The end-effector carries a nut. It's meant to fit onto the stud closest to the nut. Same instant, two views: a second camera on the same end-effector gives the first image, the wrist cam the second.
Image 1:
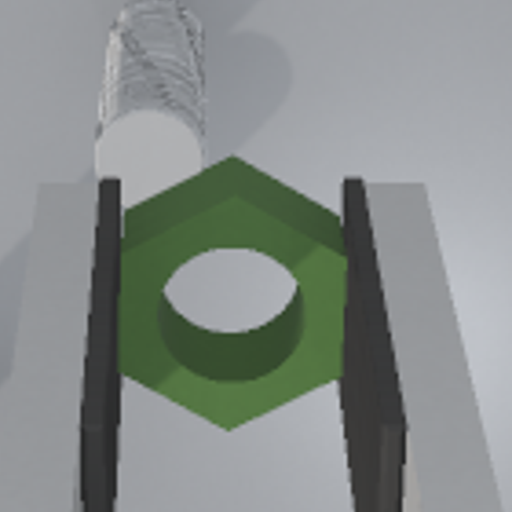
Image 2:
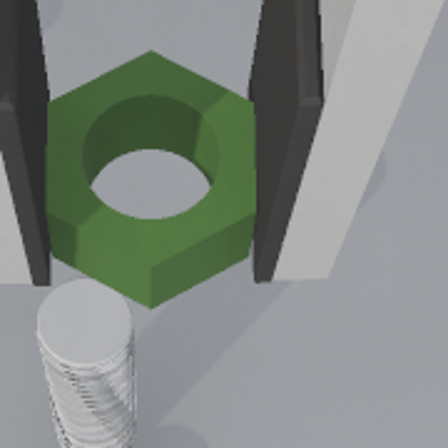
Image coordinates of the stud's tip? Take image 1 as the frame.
(150, 161)
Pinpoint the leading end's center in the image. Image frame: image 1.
(229, 268)
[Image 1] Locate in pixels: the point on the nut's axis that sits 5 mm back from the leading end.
(230, 296)
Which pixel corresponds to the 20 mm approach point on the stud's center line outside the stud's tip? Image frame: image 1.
(145, 250)
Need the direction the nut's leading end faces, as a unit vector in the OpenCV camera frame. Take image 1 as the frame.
[0.00, -0.34, 0.94]
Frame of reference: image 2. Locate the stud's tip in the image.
(85, 320)
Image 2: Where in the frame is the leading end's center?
(150, 206)
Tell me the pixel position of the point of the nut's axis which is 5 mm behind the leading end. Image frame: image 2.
(150, 178)
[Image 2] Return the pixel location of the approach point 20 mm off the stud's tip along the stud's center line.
(75, 230)
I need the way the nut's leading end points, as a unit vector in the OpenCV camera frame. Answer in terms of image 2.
[0.00, 0.27, 0.96]
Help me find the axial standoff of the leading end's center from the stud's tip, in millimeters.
23.8
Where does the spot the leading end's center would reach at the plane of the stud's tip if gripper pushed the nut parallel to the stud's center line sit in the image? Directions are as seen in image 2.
(149, 318)
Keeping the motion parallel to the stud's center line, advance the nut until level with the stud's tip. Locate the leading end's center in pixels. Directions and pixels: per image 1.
(224, 160)
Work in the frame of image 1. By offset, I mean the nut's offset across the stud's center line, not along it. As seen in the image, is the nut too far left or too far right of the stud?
Too far right
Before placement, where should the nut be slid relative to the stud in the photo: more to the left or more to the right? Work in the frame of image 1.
It should be slid more to the left.
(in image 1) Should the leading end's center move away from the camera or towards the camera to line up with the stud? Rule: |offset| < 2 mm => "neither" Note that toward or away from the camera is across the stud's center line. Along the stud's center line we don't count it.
neither
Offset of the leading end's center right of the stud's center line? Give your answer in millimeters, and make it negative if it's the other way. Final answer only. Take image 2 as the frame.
6.4
